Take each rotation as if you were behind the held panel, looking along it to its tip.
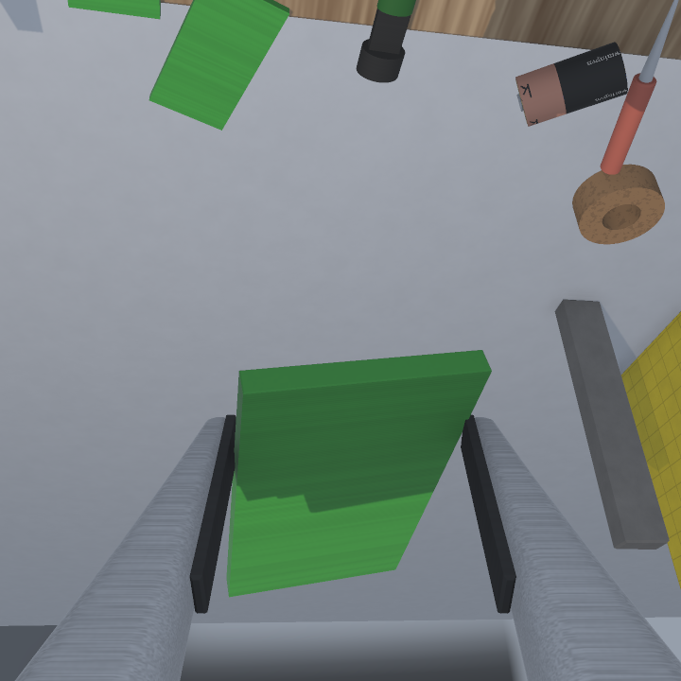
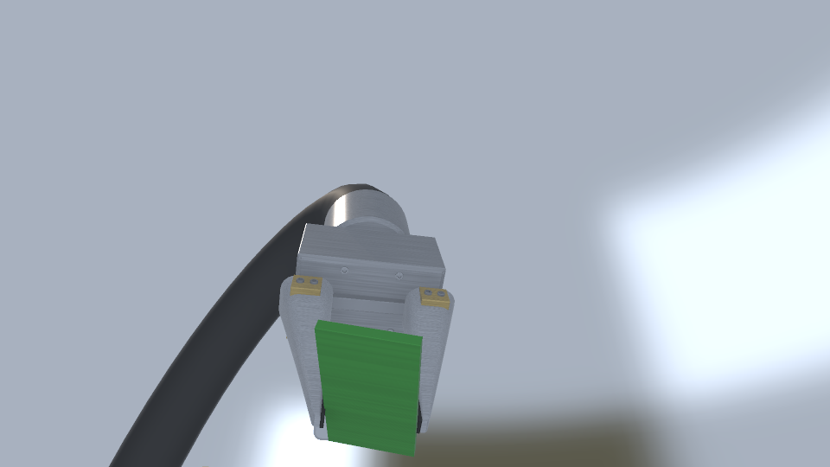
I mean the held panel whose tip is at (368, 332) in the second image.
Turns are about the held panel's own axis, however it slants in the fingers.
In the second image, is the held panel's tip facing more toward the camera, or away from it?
Toward
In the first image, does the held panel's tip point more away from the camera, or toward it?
Away
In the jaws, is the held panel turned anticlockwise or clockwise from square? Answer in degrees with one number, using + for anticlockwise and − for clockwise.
+13
